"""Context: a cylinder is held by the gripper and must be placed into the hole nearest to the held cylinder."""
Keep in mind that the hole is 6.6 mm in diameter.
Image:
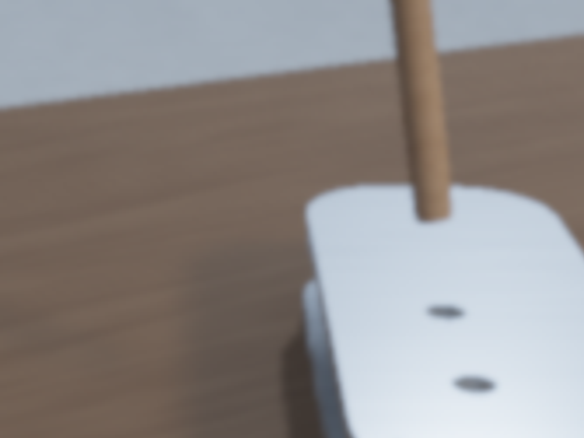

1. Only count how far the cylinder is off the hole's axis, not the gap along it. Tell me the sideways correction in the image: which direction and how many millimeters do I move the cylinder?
Right, 7.6 mm
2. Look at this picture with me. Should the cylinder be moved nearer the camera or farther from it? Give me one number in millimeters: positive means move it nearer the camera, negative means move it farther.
+4.6 mm
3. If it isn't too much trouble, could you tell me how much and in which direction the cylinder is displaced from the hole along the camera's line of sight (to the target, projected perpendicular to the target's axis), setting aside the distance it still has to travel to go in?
4.6 mm away from the camera
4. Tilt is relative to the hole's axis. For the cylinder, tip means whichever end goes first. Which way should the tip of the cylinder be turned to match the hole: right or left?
Left
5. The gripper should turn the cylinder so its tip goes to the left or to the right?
So the tip goes to the left.
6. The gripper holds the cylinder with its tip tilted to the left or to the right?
The tip is tilted to the right.
